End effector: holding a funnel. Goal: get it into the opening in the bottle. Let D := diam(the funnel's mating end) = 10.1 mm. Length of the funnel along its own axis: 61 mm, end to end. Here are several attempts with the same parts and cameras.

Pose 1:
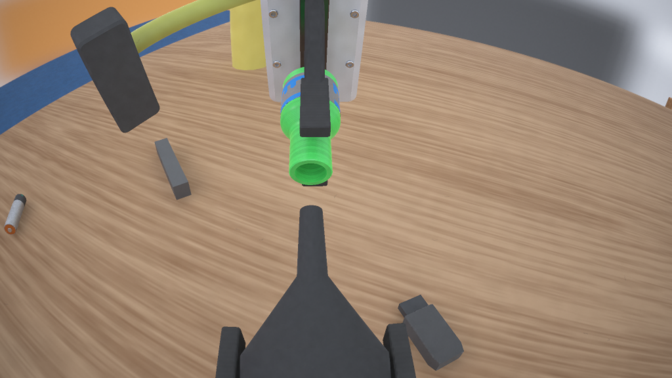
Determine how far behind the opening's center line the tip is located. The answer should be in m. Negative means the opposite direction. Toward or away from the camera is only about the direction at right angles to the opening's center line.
0.000
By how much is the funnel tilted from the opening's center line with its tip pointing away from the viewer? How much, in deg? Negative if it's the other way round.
0
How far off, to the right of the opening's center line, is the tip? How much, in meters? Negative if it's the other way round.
0.000
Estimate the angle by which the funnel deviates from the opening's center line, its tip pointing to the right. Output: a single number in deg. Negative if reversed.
0
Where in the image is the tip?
[311, 211]
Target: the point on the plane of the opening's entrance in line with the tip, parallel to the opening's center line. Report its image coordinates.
[310, 173]

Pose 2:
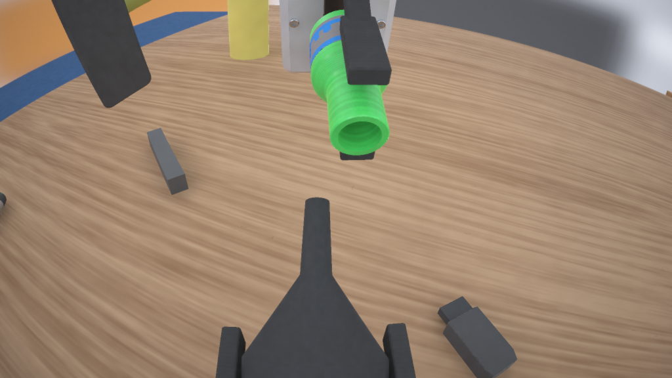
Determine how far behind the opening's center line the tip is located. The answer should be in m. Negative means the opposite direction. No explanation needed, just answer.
+0.028
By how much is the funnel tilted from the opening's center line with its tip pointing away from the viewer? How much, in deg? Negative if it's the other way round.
-10
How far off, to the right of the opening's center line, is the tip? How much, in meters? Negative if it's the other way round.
-0.014
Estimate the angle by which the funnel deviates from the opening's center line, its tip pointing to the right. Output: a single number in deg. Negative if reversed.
+5
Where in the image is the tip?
[317, 201]
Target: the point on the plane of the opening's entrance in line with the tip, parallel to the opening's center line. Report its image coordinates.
[317, 196]

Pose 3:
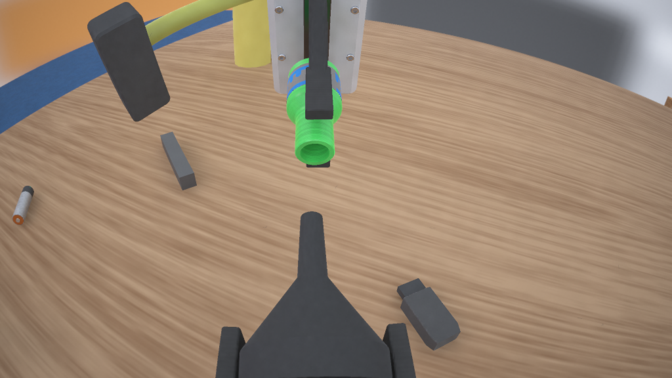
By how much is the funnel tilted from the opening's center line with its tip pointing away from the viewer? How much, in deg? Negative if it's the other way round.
+7
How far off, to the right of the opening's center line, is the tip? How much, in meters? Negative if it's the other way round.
-0.002
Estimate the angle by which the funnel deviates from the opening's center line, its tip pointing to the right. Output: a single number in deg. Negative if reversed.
0
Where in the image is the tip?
[311, 218]
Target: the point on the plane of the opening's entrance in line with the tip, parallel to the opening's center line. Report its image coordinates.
[310, 153]

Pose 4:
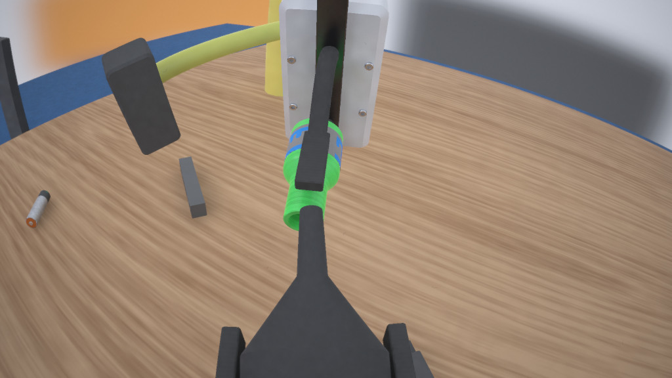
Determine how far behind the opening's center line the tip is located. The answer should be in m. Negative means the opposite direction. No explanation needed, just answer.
-0.019
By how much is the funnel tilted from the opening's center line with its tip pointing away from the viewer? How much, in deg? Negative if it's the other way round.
-3
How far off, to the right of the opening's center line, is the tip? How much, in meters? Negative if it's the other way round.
+0.002
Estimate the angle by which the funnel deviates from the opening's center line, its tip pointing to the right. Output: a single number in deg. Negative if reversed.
-8
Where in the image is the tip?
[311, 211]
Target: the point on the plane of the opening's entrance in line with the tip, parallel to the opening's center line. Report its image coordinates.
[313, 195]

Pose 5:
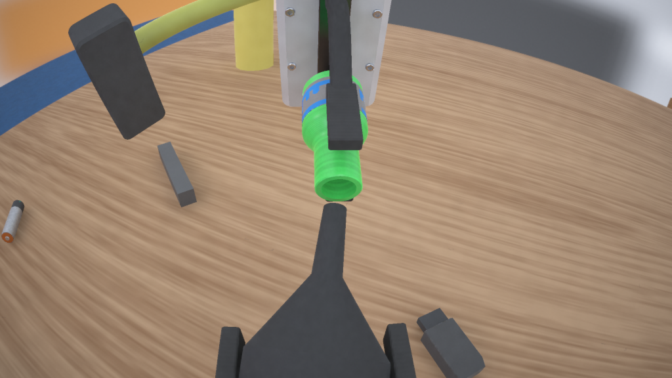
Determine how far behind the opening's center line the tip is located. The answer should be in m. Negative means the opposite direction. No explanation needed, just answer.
+0.004
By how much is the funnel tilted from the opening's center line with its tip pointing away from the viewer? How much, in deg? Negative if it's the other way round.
-3
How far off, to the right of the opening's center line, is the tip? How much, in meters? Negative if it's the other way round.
-0.002
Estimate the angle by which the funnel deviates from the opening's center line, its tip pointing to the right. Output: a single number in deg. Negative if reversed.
+9
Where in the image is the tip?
[335, 208]
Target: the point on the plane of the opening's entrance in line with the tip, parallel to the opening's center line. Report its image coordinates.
[334, 196]
